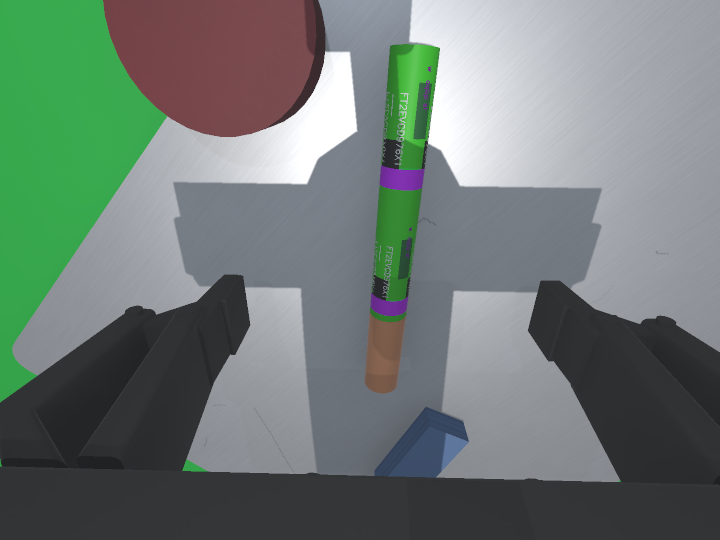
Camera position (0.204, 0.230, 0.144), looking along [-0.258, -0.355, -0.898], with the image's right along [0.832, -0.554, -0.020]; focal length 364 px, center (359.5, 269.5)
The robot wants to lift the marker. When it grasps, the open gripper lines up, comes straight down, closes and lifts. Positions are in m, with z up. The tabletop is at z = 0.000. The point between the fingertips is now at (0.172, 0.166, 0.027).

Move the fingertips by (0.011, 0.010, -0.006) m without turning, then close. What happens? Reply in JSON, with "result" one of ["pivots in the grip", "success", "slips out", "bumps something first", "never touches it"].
{"result": "never touches it"}

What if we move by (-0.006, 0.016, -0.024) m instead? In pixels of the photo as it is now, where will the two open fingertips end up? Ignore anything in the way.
(228, 252) and (482, 256)

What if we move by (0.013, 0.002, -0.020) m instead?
(282, 257) and (541, 261)

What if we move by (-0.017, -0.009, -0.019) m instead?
(245, 311) and (487, 315)
